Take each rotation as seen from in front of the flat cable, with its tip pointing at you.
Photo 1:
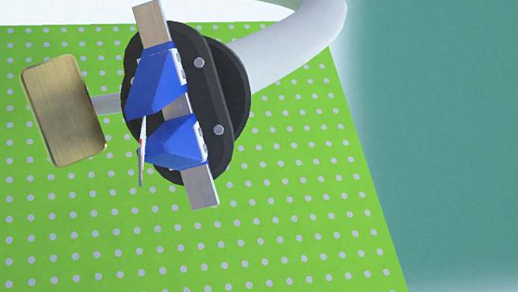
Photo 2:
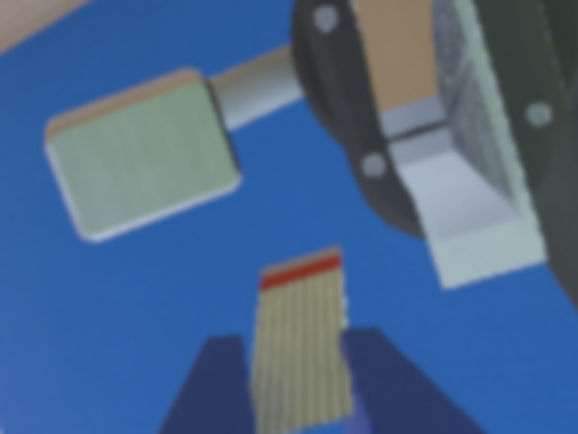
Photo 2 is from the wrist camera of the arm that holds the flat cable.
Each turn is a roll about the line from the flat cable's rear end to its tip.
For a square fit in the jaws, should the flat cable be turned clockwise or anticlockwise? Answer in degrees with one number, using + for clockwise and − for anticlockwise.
-16.0
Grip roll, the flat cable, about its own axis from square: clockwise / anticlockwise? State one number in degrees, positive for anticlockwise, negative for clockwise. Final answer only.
-16.0
